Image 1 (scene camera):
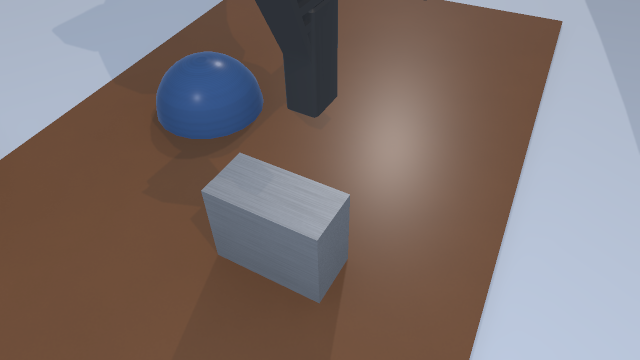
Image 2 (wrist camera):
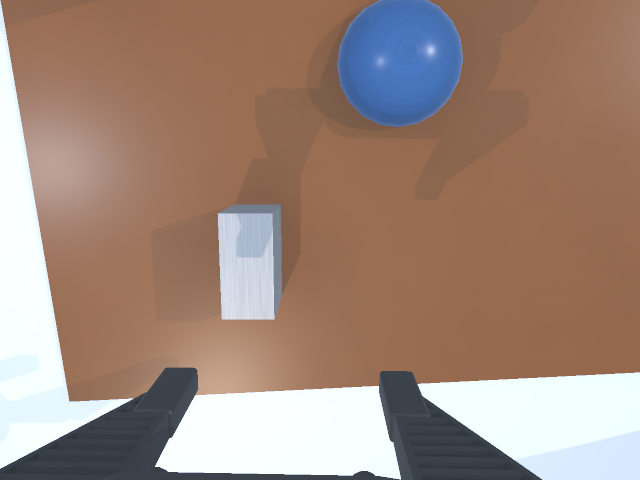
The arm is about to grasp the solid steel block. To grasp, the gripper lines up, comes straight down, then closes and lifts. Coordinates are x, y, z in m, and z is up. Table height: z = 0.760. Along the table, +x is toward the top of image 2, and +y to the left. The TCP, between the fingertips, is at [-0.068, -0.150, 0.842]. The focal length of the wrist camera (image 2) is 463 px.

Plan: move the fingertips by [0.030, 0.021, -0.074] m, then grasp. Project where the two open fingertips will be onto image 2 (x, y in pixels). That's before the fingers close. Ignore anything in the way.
[192, 235] and [312, 237]

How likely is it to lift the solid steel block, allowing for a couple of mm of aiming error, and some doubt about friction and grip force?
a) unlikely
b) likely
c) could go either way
b
